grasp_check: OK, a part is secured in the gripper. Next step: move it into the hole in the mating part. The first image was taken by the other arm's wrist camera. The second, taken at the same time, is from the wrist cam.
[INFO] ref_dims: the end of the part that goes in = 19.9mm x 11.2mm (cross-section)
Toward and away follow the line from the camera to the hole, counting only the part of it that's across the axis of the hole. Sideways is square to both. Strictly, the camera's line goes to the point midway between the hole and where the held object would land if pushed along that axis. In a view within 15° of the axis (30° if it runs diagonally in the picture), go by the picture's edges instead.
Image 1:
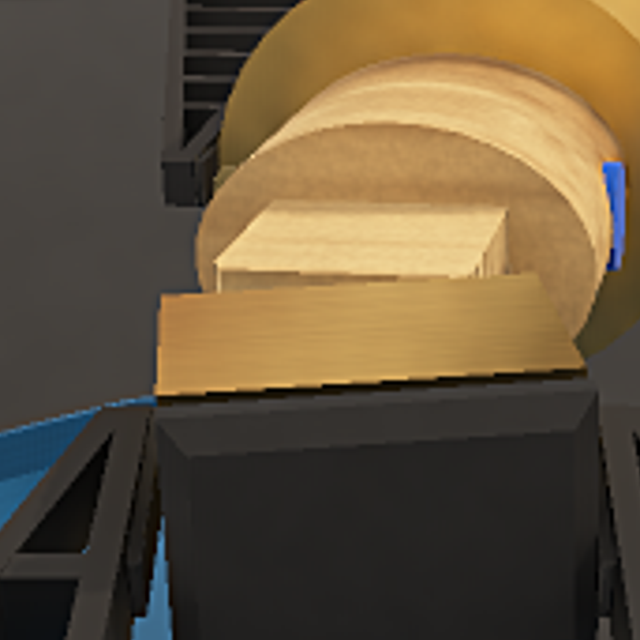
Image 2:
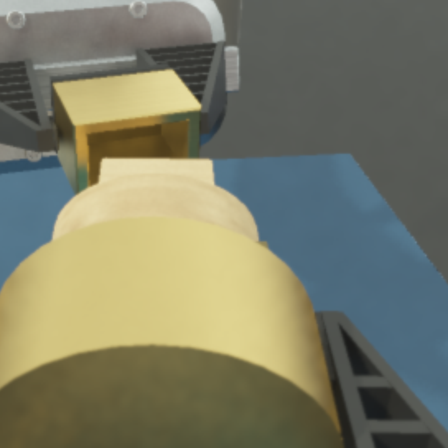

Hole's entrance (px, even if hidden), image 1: [354, 398]
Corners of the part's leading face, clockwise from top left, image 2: [105, 158], [208, 159], [206, 209], [106, 208]
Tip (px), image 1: [342, 340]
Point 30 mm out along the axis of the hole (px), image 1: [326, 266]
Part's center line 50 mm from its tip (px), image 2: [153, 367]
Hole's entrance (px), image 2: [139, 154]
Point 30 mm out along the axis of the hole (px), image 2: [188, 236]
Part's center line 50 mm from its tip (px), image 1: [461, 166]
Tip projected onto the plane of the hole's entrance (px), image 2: [139, 154]

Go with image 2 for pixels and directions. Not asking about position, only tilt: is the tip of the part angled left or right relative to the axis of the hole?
Right

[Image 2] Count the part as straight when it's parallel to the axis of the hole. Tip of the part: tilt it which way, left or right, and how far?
16° to the left
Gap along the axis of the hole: 11.8 mm

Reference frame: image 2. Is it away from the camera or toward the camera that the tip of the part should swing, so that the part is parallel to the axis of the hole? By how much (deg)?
Toward, 8°
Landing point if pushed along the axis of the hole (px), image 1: [354, 398]
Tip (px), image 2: [156, 184]
